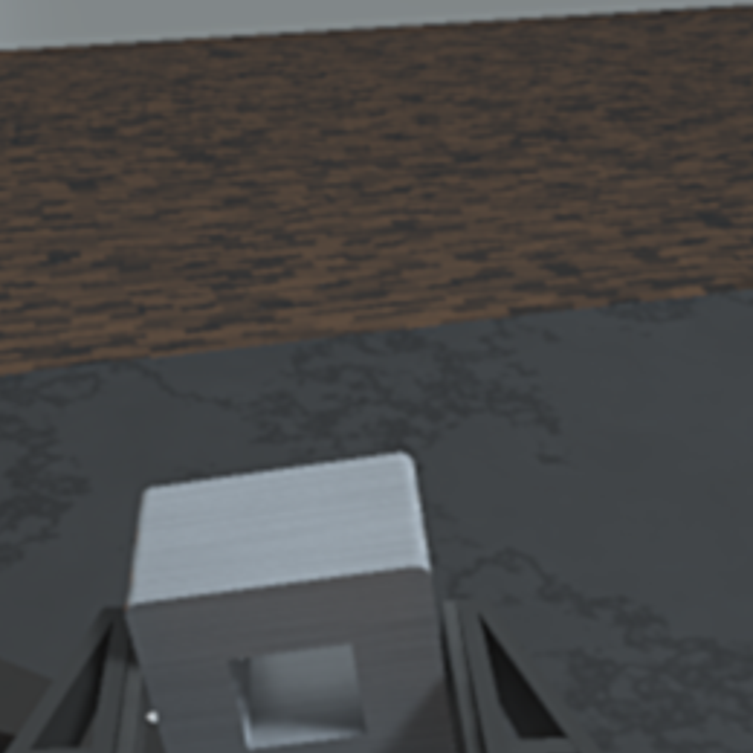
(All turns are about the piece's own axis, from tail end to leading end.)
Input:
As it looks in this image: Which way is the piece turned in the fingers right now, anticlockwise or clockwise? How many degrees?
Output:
Anticlockwise, 8°
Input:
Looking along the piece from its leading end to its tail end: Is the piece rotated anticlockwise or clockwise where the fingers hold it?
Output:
Clockwise
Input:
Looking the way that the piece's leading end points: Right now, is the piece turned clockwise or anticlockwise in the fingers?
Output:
Anticlockwise
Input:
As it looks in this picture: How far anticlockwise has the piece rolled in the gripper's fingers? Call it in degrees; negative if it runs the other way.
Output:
8
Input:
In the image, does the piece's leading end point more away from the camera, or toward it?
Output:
Away
